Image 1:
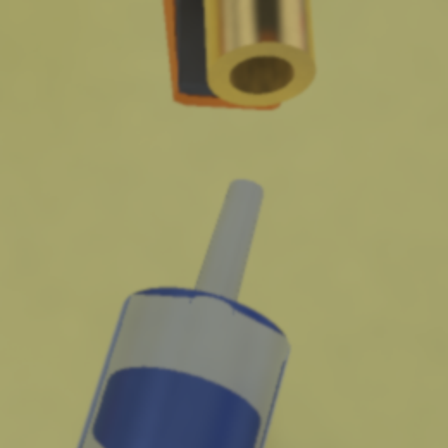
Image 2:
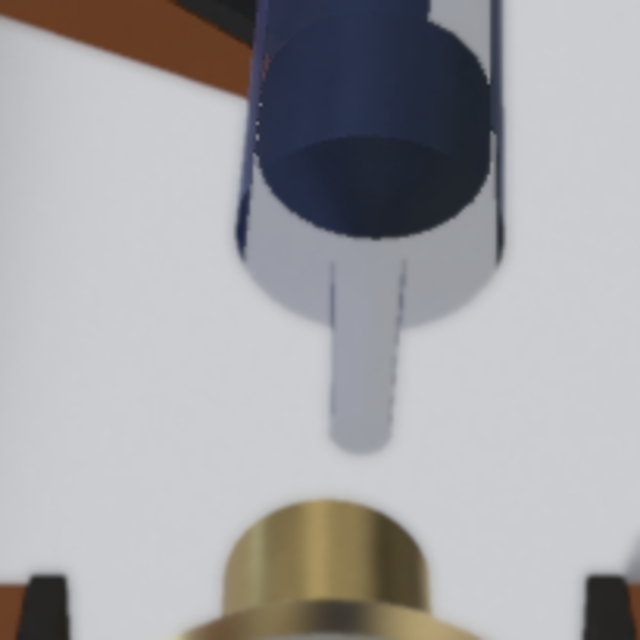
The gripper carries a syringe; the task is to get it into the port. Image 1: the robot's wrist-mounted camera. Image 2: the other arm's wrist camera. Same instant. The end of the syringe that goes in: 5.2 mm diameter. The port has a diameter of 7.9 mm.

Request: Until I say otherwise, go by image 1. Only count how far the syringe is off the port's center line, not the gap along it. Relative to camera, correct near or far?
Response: Near
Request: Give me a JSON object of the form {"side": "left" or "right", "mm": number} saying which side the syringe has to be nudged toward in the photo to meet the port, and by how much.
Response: {"side": "right", "mm": 2}
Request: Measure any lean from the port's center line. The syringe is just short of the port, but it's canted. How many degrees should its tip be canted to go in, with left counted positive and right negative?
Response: +17°
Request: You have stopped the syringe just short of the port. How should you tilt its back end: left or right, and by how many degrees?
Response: Right, 17°
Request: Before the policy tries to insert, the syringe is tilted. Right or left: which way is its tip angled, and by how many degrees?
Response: Right, 17 degrees
